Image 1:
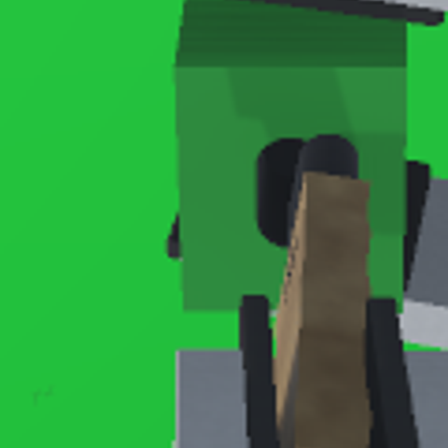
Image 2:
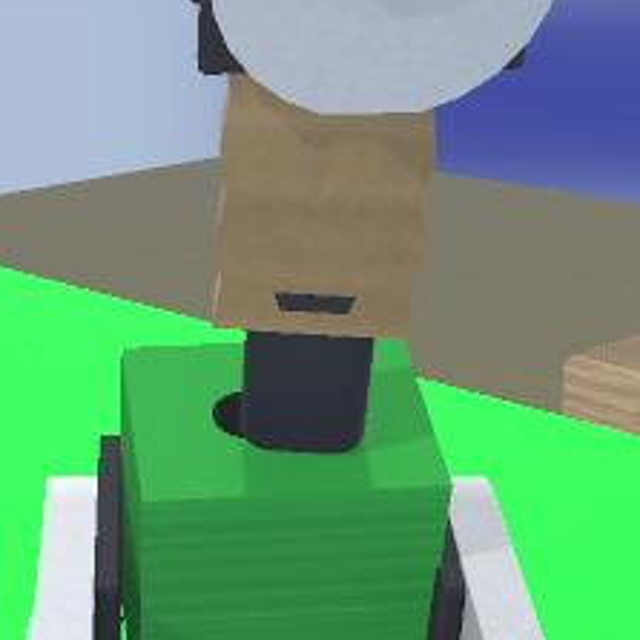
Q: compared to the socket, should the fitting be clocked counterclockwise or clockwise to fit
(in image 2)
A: counterclockwise

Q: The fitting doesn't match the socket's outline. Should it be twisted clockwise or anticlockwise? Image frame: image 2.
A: anticlockwise

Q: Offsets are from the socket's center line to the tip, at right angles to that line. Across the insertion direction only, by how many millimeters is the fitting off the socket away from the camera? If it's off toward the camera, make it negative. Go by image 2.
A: -2.1 mm

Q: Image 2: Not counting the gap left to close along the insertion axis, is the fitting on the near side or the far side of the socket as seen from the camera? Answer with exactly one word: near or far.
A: near

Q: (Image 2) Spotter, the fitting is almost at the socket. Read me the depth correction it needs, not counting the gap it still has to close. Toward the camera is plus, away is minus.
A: -2.1 mm

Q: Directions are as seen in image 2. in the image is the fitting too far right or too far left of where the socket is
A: too far right

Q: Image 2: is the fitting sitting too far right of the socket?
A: yes

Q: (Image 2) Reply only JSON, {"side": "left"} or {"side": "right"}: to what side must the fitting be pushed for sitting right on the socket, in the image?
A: {"side": "left"}
